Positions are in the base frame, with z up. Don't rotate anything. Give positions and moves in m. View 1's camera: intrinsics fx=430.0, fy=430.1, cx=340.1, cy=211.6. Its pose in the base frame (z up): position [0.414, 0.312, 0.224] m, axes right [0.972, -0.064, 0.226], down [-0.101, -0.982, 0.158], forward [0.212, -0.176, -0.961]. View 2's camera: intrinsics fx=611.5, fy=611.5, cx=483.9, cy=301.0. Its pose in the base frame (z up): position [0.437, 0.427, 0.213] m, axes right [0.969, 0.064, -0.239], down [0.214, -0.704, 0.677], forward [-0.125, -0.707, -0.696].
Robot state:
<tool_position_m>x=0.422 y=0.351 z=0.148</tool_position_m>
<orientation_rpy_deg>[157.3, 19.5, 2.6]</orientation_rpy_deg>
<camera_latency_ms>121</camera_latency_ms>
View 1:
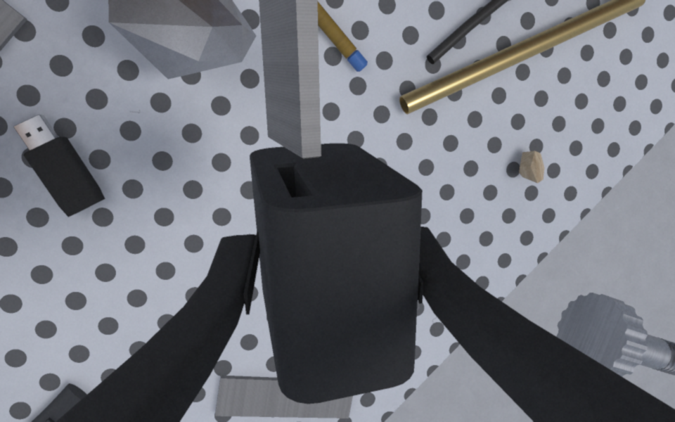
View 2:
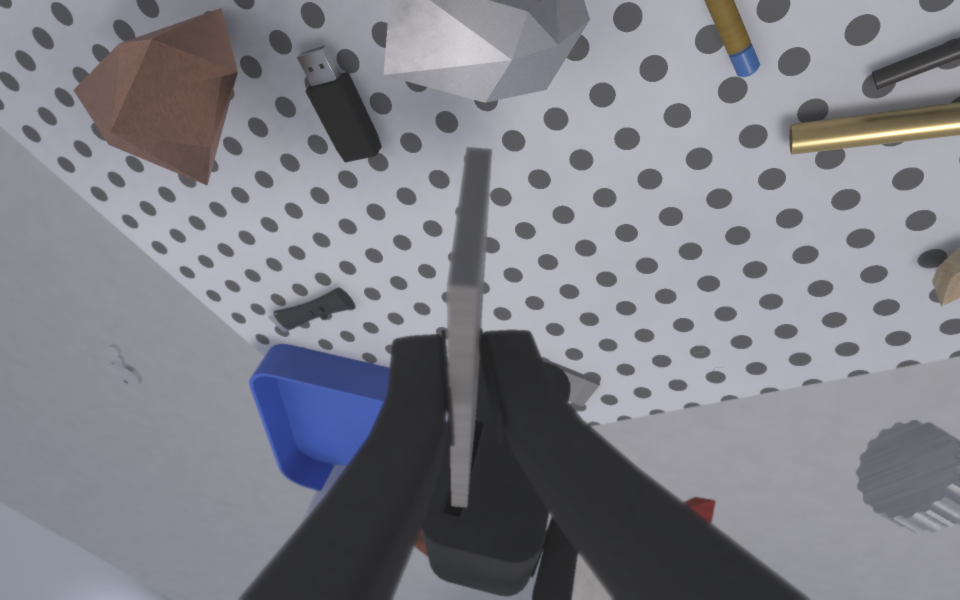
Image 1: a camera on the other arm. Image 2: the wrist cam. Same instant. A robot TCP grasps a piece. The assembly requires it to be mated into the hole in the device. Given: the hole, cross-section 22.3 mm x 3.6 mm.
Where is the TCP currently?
x=0.422 y=0.351 z=0.148
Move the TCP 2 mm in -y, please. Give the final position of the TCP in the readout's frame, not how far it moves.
x=0.422 y=0.349 z=0.148
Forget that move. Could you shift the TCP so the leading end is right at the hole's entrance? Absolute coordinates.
x=0.422 y=0.345 z=0.147
